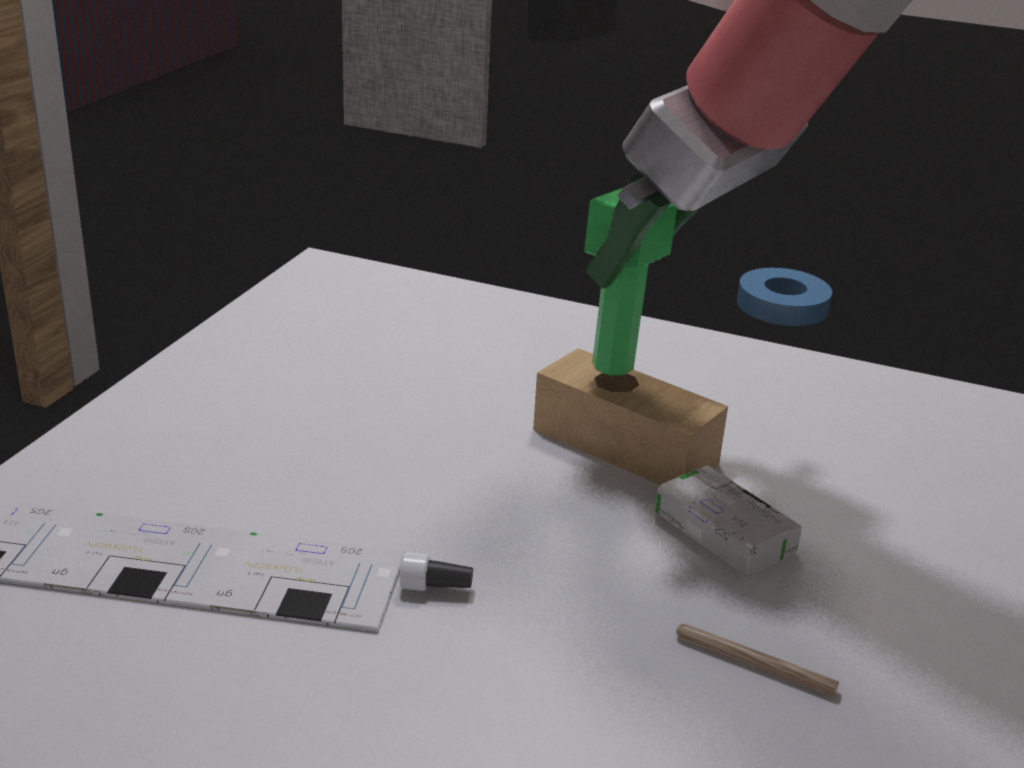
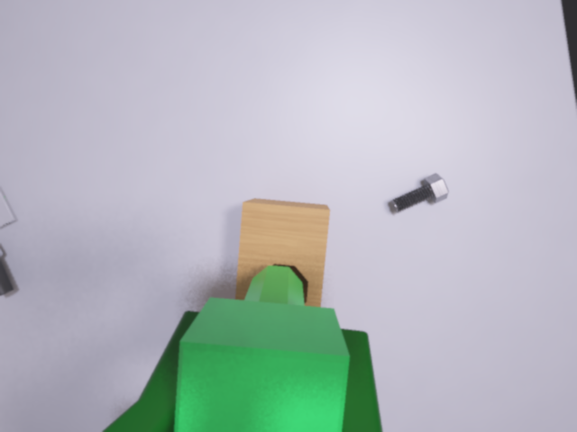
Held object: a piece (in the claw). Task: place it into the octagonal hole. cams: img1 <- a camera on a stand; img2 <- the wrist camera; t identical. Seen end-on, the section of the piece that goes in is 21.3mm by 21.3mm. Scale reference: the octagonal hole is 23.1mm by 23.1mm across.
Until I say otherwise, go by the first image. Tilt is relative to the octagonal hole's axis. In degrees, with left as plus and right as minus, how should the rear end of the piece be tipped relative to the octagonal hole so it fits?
+2°

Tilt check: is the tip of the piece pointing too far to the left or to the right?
left

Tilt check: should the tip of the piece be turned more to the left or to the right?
right

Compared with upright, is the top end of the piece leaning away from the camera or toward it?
away

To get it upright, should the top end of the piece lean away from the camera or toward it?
toward

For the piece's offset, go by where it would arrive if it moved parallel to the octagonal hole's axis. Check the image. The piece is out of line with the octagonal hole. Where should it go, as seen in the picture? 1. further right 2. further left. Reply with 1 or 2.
1
